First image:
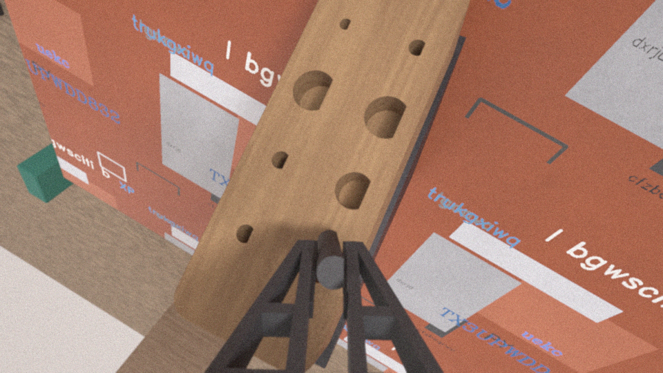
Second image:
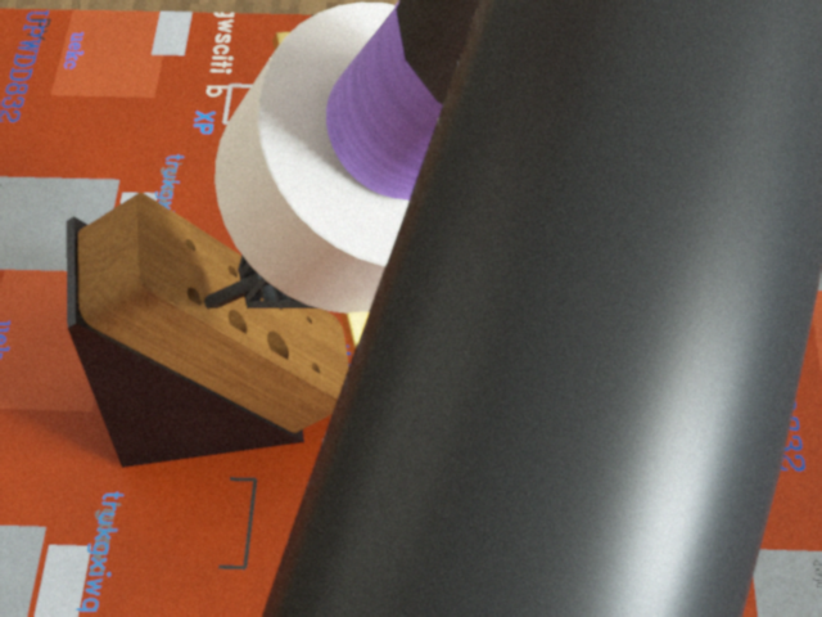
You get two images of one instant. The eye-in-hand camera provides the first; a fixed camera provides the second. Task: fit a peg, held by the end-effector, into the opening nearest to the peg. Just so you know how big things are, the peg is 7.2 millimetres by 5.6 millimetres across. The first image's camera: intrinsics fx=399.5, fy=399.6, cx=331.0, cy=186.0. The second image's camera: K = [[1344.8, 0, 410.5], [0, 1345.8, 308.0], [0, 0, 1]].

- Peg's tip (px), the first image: [329, 242]
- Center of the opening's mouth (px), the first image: [319, 268]
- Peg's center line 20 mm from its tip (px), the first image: [331, 258]
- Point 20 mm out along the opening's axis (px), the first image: [306, 267]
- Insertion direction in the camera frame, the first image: [0.13, 0.21, 0.97]
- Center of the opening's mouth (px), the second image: [194, 297]
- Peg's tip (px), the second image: [211, 303]
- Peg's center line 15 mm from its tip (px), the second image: [236, 292]
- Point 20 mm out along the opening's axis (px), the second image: [234, 273]
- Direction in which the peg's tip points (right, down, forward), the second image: [-0.71, 0.27, 0.65]
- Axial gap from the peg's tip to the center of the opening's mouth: 1.5 mm
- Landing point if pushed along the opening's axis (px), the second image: [209, 305]
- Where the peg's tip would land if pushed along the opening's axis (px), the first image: [330, 242]
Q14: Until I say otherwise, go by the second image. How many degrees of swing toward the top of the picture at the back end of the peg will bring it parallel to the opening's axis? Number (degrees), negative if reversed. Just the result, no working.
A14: +3.6
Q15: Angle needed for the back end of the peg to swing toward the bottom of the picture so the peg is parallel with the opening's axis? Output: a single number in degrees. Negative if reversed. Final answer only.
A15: -3.6
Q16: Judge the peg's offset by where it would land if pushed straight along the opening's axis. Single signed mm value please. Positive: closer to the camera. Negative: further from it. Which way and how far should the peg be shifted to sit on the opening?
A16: 6.0
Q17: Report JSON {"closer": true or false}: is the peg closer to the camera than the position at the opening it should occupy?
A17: {"closer": false}
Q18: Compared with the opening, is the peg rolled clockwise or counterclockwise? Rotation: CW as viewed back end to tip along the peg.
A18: Counterclockwise
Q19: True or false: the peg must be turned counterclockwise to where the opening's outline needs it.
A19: False
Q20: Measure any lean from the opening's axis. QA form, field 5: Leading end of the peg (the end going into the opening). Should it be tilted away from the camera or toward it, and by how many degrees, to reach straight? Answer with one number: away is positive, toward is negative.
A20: -17.6°
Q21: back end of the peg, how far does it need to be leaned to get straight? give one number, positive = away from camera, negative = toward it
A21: +17.6°
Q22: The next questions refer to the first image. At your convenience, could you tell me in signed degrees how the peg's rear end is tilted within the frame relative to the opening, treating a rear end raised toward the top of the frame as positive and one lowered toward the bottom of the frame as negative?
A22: -15.4°
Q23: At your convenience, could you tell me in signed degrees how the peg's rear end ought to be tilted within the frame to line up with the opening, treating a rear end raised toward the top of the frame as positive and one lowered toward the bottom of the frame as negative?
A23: +15.4°
